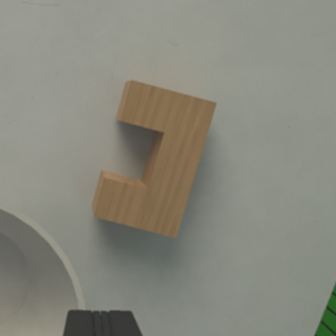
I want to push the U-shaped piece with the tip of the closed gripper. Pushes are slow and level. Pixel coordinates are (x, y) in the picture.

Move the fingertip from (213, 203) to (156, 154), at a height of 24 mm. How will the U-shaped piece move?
It slides along with almost no turn.
